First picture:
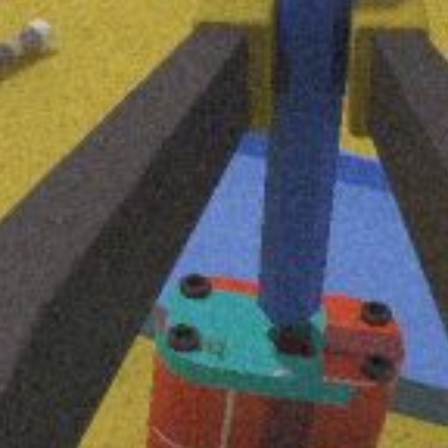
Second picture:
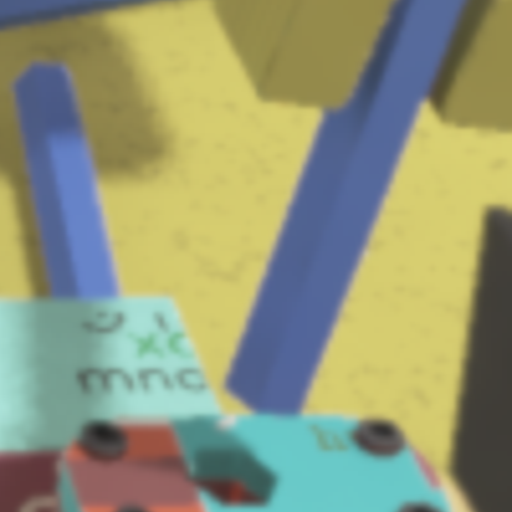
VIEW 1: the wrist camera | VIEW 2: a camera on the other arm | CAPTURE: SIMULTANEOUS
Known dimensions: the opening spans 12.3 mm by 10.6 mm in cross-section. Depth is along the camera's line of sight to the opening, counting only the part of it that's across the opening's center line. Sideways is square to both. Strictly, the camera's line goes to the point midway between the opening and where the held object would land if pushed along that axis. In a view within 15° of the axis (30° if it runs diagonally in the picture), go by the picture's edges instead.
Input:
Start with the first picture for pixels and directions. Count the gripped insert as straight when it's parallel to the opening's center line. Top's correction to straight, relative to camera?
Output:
2° away from the camera.
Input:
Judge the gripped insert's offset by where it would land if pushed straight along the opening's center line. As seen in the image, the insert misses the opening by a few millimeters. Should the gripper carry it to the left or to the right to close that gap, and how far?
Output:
To the right, 2.6 mm
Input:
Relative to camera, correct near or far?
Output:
Far
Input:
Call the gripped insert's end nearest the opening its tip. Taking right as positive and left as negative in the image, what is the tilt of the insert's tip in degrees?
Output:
5°
